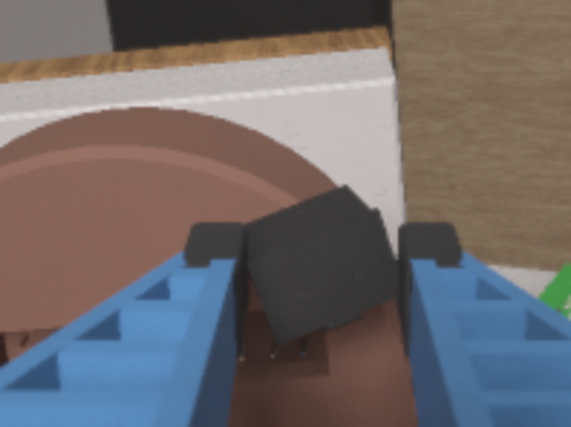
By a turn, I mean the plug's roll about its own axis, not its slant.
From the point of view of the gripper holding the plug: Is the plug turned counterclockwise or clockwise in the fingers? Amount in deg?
counterclockwise, 18°
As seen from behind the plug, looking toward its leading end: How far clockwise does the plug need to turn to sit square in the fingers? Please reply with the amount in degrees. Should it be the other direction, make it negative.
18
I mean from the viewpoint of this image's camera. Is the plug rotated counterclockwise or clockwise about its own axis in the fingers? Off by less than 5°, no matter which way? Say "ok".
counterclockwise
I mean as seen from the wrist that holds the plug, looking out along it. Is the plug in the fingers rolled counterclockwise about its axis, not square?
yes
